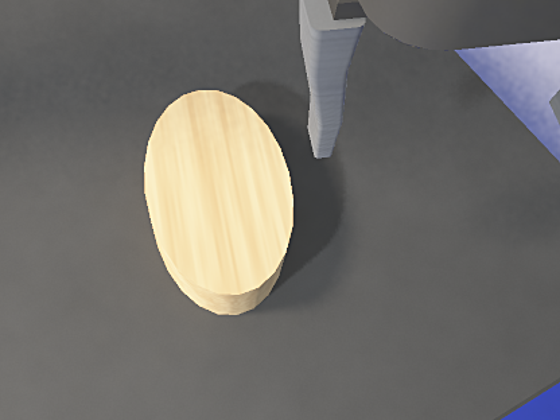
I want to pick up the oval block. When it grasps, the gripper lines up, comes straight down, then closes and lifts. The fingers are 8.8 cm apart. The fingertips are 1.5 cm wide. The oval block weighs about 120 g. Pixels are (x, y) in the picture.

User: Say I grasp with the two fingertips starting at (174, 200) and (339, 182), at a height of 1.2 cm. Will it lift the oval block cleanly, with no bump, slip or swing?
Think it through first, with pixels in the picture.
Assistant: Way in: a finger hits the oval block at (160, 196).
Answer: No.
